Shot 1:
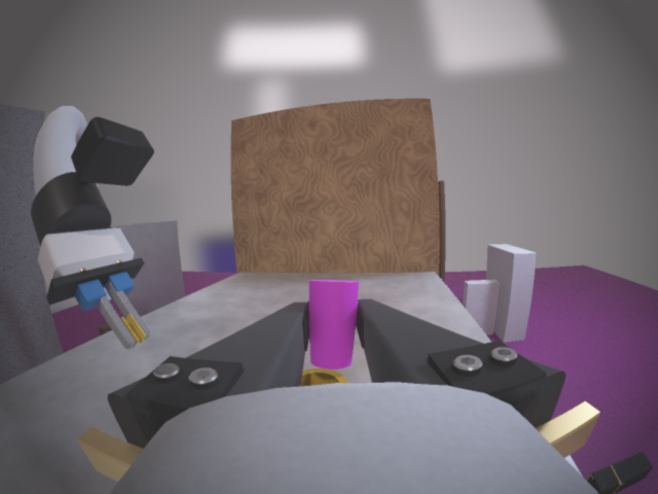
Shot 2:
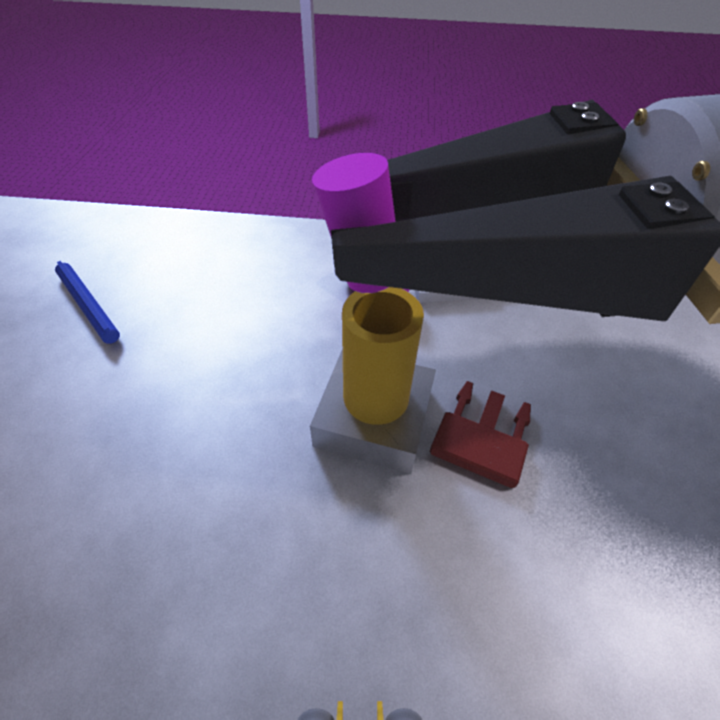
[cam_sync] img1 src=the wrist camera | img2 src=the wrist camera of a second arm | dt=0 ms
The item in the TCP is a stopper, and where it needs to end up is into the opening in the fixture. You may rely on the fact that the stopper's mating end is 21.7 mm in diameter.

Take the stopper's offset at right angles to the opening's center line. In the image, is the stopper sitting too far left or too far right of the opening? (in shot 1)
Right
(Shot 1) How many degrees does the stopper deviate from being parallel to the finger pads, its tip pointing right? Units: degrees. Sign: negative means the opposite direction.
-4.7
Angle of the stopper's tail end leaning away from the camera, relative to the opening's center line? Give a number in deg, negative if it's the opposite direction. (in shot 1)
12.0
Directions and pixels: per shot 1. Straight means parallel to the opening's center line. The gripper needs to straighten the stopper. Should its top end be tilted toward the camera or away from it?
toward
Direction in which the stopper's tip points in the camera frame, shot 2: [0.20, 0.67, 0.72]
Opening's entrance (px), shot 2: (382, 312)
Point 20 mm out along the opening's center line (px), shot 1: (313, 349)
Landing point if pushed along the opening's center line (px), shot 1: (332, 380)
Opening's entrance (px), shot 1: (316, 384)
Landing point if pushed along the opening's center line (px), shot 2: (372, 298)
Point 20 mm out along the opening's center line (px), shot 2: (386, 269)
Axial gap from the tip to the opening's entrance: 11.1 mm
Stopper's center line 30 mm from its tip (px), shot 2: (355, 198)
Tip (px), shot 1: (331, 362)
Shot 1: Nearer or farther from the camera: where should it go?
nearer
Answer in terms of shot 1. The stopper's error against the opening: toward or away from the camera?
Away
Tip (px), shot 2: (373, 275)
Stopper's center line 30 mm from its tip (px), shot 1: (333, 299)
